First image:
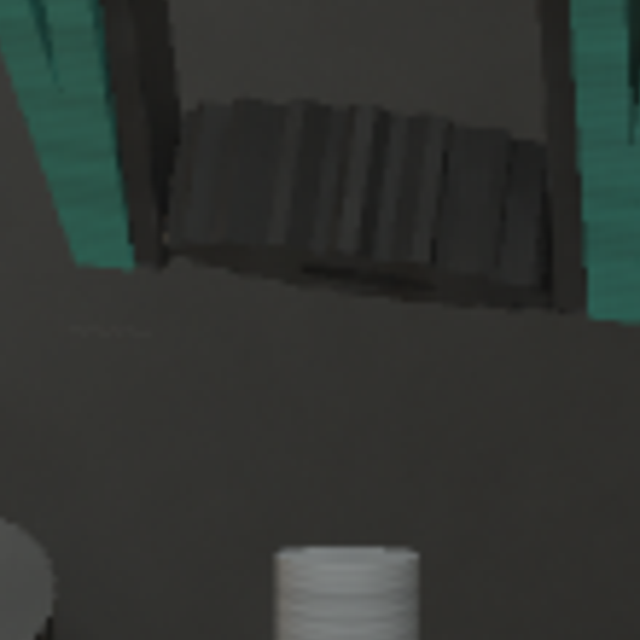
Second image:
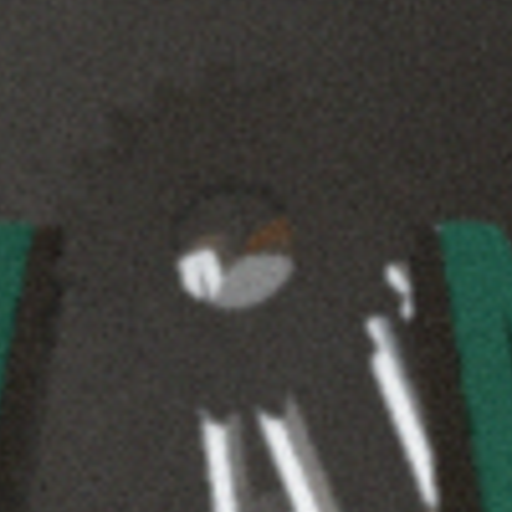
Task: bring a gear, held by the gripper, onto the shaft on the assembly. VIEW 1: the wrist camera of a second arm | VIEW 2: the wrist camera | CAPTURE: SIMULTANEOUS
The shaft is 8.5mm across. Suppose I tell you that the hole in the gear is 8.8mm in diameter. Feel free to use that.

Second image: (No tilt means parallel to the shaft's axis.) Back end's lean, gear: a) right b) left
a
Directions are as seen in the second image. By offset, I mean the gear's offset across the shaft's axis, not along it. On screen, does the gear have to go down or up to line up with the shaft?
Down
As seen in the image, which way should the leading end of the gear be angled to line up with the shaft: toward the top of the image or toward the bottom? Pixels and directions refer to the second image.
top
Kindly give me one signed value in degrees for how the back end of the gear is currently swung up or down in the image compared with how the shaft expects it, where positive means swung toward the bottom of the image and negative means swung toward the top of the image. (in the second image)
-7.6°
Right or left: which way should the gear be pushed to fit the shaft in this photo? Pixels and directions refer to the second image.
It should be pushed to the right.
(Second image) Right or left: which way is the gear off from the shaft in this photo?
It's off to the left.
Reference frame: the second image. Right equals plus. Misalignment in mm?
-0.7 mm
